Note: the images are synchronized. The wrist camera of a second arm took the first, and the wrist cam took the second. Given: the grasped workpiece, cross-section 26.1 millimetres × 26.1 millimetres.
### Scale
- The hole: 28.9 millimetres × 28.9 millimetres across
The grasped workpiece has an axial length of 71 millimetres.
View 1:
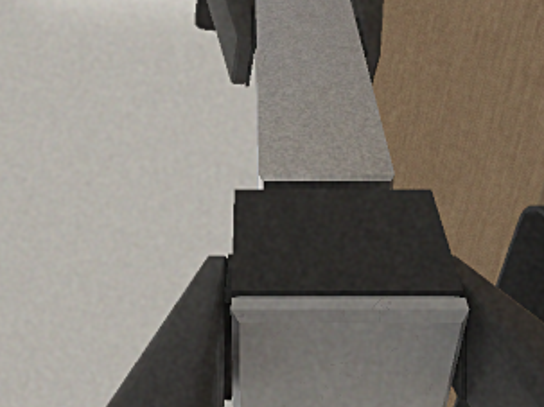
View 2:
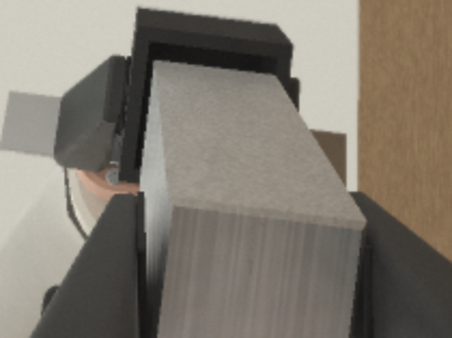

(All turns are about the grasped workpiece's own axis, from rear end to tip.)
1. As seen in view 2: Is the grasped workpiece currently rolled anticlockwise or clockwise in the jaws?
clockwise
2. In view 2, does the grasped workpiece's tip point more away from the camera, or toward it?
away
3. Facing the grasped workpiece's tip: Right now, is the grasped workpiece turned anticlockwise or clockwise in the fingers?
anticlockwise
